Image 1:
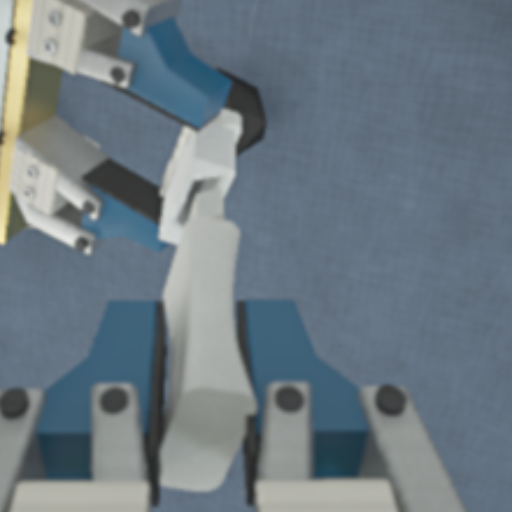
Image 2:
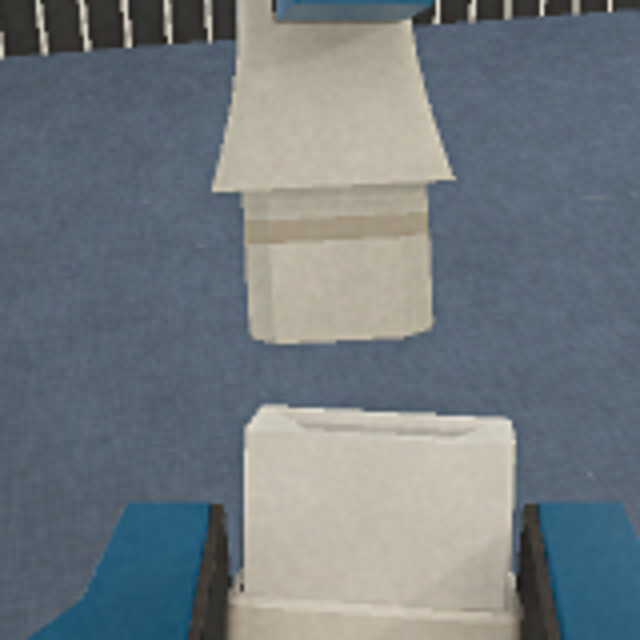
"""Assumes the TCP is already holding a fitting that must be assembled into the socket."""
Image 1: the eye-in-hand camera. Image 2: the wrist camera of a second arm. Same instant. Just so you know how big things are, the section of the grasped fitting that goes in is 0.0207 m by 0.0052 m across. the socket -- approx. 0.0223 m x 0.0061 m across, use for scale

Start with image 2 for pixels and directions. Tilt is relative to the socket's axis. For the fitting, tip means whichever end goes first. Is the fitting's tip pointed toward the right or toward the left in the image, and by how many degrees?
Toward the right, 5°
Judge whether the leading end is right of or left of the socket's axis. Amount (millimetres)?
4.9 mm left
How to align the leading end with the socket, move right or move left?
right
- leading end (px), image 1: (199, 218)
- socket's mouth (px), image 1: (195, 206)
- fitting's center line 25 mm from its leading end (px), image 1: (200, 294)
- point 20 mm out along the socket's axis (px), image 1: (191, 264)
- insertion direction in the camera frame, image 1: [0.06, -0.58, 0.82]
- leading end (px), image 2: (341, 337)
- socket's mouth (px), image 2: (382, 424)
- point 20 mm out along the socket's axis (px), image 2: (389, 244)
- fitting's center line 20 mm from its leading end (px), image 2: (332, 156)
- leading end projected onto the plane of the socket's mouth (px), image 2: (338, 422)
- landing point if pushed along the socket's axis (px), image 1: (201, 192)
